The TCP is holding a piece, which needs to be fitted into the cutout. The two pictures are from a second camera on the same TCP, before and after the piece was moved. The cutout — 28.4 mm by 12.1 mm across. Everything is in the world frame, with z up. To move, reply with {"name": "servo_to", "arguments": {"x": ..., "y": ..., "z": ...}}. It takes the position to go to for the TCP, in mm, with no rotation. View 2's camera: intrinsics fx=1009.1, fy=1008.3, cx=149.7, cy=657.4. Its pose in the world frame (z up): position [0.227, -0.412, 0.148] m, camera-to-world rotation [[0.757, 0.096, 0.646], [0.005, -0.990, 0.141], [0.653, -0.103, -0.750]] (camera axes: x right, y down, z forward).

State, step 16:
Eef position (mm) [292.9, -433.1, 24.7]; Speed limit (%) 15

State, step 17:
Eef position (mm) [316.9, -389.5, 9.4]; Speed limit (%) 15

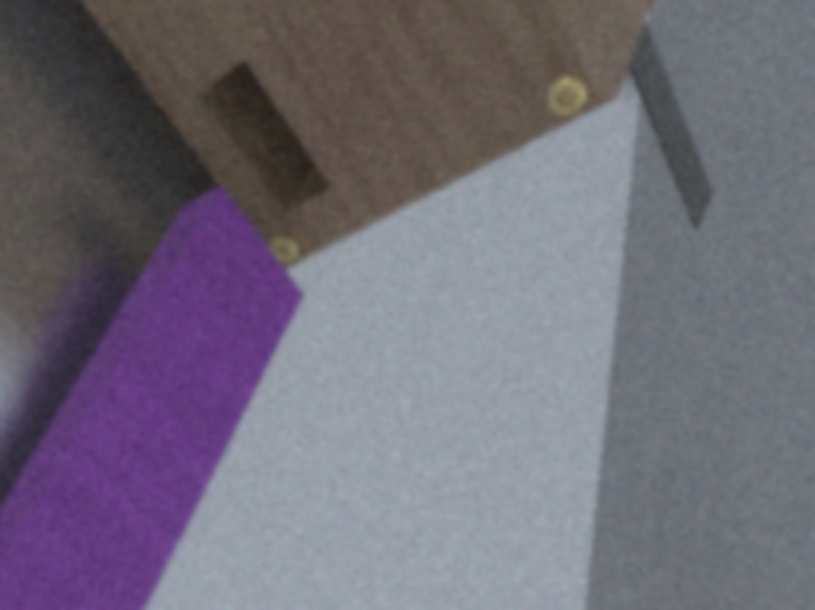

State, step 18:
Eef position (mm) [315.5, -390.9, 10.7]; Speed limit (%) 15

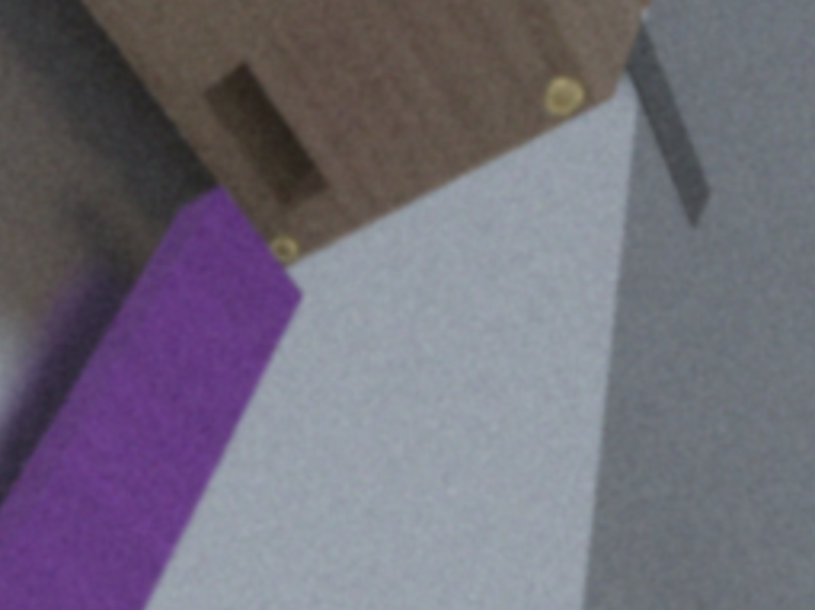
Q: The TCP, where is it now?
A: [315.5, -390.9, 10.7]
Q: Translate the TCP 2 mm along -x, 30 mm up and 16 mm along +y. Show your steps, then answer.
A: Now at [315.5, -390.9, 10.7]
Move by [-2.0, 16.0, 30.0]
x: 315.5 - 2.0 = 313.5
y: -390.9 + 16.0 = -374.9
z: 10.7 + 30.0 = 40.7
Final answer: {"name": "servo_to", "arguments": {"x": 313.5, "y": -374.9, "z": 40.7}}
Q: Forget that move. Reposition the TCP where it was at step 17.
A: {"name": "servo_to", "arguments": {"x": 316.9, "y": -389.5, "z": 9.4}}
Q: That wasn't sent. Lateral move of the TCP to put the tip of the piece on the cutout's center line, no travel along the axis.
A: {"name": "servo_to", "arguments": {"x": 306.1, "y": -385.1, "z": 18.0}}
